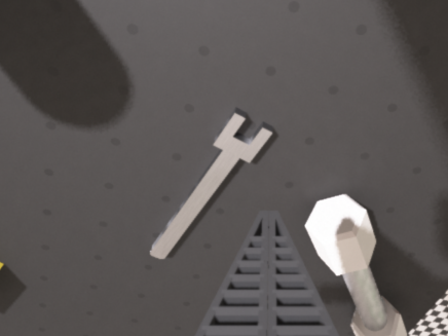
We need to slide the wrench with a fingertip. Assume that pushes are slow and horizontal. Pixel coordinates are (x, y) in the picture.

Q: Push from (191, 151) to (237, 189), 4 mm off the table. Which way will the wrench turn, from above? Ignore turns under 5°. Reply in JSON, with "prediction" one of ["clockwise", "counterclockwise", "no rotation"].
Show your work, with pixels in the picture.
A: In the picture, it goes mostly right.
The center of mass is at (204, 188).
The push's line passes above the center of mass.
Pushing right, above the center of mass, turns it clockwise.
Answer: {"prediction": "clockwise"}
